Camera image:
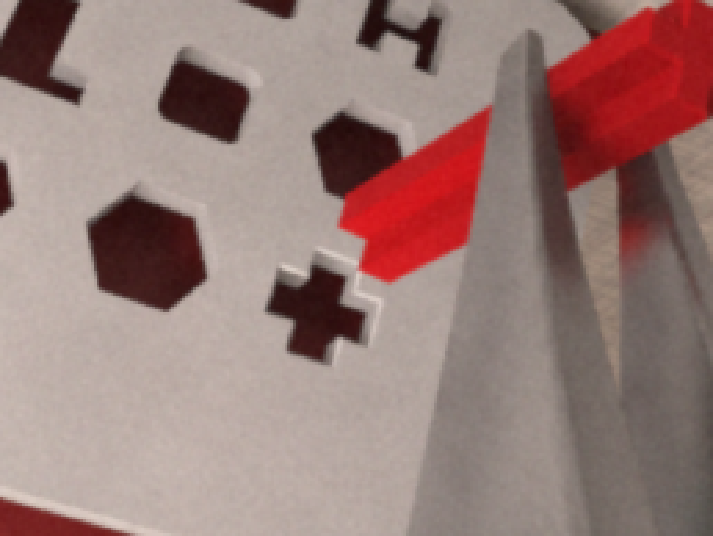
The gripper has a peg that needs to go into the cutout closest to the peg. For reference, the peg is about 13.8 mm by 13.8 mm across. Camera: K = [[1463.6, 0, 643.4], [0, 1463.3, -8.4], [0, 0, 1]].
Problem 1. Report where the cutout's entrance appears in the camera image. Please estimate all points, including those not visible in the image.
[325, 306]
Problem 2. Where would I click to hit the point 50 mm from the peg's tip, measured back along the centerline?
[602, 107]
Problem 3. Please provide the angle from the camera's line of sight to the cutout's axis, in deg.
25 deg
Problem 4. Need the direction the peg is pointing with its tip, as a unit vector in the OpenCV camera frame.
[-0.61, 0.39, 0.69]
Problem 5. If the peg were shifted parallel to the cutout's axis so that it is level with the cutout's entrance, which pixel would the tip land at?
[324, 283]
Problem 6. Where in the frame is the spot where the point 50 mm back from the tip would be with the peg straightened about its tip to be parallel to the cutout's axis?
[552, 83]
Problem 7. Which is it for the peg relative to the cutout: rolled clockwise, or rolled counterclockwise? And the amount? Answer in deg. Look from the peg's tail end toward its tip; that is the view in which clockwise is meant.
0 deg
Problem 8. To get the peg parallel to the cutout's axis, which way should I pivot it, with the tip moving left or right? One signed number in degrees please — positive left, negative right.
-8
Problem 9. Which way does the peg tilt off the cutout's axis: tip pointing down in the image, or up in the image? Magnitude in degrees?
Up, 1 deg
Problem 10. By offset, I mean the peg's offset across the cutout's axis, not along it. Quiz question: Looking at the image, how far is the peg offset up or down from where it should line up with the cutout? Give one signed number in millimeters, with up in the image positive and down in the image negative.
+3.3 mm
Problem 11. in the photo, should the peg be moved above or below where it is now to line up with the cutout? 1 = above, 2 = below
2
